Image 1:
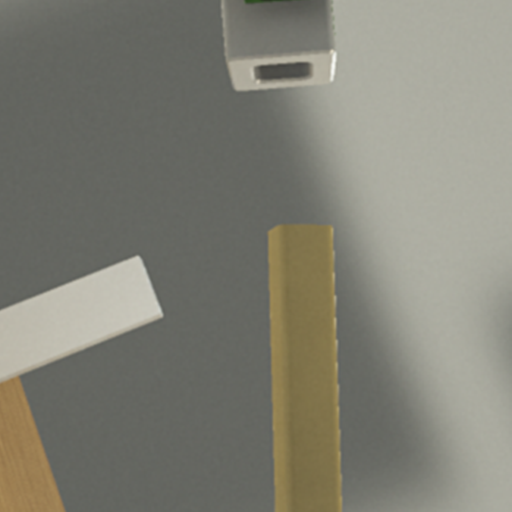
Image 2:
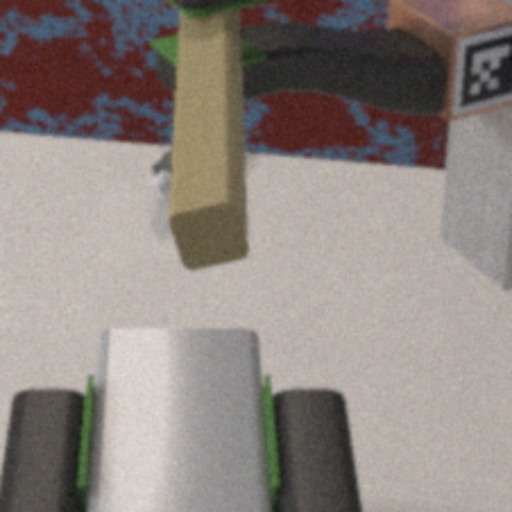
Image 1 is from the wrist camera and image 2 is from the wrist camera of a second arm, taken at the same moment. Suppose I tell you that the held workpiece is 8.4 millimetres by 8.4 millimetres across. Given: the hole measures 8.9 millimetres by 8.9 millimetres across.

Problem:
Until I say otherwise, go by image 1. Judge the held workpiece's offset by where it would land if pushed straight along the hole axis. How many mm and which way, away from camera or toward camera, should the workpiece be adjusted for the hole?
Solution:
3.6 mm away from the camera.

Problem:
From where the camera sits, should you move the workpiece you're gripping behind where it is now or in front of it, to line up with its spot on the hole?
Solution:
Behind

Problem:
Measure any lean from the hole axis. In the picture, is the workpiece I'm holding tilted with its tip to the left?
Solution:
No

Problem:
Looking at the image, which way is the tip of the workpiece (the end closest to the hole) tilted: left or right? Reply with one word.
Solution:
right

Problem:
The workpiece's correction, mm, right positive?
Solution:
-0.8 mm
